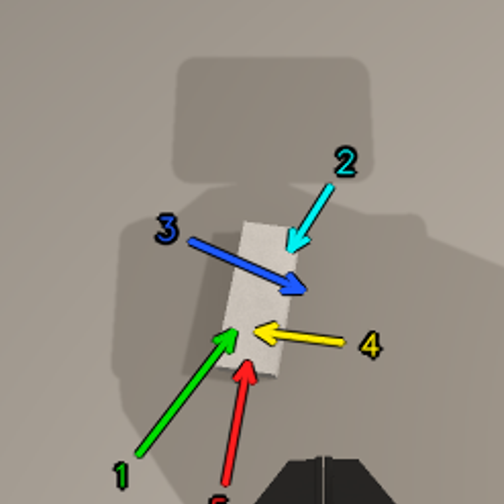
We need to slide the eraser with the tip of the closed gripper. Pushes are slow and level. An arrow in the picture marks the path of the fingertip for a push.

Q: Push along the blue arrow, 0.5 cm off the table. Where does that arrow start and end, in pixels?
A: From (191, 241) to (301, 289)

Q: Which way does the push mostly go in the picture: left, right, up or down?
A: right

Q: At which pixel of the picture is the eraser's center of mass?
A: (260, 298)

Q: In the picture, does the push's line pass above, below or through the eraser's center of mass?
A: Above it

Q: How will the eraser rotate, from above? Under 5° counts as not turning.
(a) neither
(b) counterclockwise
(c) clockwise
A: c
